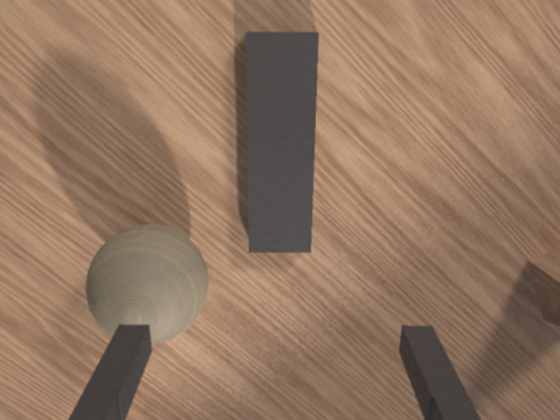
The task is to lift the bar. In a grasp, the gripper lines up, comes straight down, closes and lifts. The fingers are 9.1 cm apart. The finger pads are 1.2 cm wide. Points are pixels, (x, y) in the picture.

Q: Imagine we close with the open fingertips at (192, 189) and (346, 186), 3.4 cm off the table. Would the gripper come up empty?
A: Yes.
